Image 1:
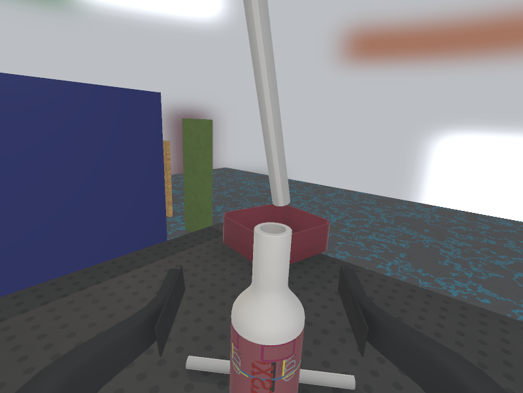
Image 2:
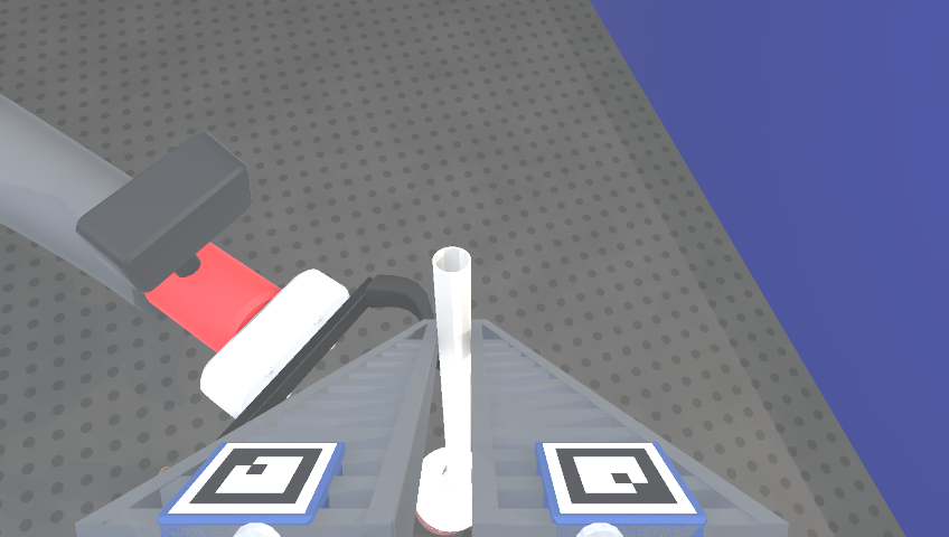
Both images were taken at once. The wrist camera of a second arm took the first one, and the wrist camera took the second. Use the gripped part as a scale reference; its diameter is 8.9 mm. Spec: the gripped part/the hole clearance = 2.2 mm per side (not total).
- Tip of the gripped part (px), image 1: (281, 201)
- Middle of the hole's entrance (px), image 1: (273, 228)
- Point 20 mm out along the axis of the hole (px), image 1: (275, 190)
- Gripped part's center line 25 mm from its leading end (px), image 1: (275, 155)
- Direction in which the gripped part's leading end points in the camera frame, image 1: [0.15, 0.88, 0.46]
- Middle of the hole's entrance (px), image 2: (457, 476)
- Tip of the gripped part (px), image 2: (459, 483)
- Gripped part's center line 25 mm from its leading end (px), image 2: (458, 456)
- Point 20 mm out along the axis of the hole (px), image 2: (460, 470)
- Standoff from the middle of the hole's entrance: 13.6 mm
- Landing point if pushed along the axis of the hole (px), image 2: (457, 487)
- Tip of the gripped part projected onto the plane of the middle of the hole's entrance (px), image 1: (279, 227)
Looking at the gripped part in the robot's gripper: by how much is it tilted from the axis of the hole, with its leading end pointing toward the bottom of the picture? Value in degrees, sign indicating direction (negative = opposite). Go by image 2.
16
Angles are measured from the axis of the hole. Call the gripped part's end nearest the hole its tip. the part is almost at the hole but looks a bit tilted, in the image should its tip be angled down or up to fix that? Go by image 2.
its tip should be angled up.
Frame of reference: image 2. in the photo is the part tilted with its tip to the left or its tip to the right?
right
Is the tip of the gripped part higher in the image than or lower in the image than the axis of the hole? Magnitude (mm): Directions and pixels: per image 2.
4.4 mm lower
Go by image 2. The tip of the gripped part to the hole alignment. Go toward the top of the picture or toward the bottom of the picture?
Up
